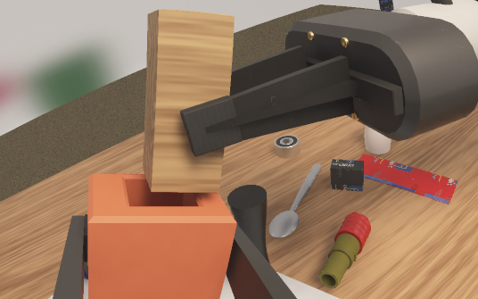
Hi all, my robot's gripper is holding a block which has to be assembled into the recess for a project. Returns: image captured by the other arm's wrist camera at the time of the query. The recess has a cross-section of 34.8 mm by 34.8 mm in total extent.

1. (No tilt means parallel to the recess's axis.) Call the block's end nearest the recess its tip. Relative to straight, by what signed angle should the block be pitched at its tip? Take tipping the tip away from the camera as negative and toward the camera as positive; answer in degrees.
-3°
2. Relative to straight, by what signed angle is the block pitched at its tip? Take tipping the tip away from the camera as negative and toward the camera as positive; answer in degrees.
+3°
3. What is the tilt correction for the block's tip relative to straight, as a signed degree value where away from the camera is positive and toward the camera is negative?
+3°
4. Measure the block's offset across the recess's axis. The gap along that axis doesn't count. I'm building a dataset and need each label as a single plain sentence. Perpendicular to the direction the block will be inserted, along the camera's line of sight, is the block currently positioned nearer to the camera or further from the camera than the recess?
It is positioned further from the camera.
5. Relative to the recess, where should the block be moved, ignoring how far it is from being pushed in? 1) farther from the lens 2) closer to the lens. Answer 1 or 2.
2
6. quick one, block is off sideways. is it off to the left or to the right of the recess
to the right
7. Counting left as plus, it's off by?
-9 mm
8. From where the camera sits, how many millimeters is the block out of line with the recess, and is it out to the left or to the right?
9 mm, to the right
